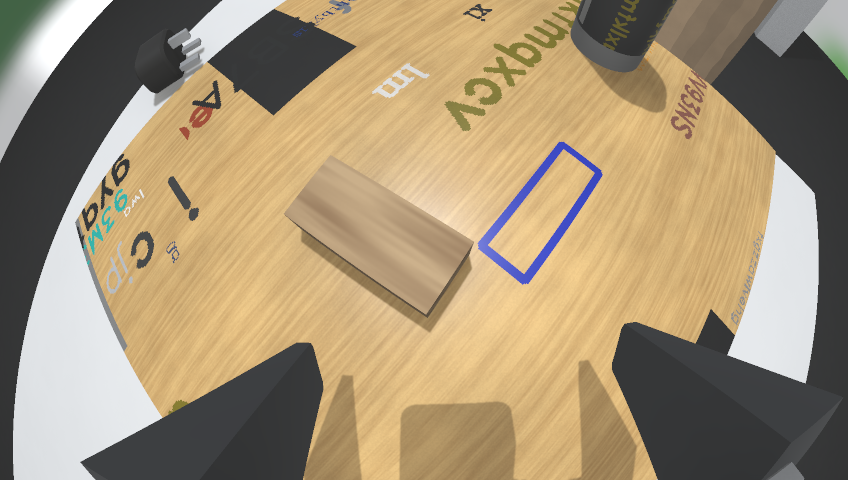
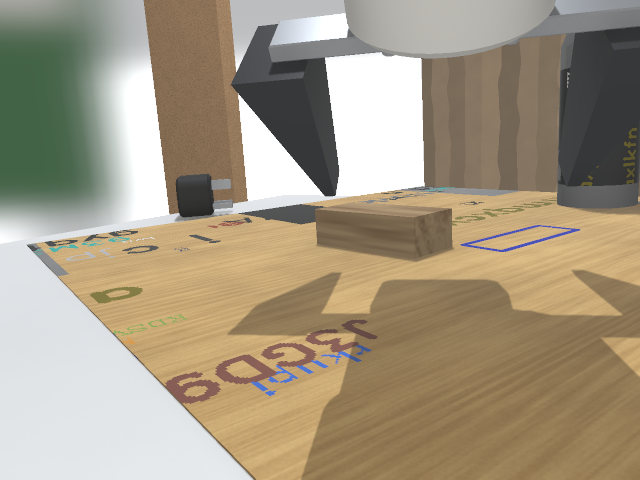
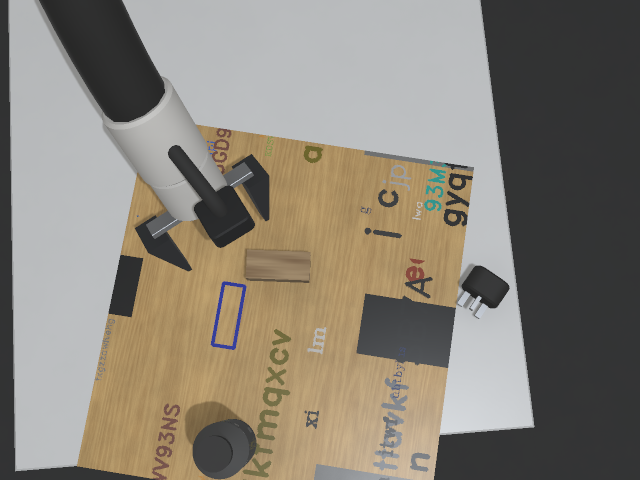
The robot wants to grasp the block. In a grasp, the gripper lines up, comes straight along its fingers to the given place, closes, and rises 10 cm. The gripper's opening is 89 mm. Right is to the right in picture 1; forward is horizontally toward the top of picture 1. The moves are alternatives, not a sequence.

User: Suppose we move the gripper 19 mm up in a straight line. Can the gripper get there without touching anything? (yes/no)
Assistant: yes

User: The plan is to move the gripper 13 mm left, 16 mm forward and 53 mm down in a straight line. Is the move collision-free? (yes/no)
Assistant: no

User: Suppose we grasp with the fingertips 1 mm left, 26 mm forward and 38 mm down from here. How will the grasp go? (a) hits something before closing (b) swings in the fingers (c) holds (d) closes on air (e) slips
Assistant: a

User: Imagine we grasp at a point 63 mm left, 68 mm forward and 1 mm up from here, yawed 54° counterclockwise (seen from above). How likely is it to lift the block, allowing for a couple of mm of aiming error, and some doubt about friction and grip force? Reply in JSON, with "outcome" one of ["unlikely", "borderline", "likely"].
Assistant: {"outcome": "unlikely"}

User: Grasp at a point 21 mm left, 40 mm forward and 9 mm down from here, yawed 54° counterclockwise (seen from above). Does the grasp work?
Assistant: No

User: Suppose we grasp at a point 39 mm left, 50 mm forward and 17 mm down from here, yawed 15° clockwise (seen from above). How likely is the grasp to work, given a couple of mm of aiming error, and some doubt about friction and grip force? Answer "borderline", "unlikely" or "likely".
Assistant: borderline
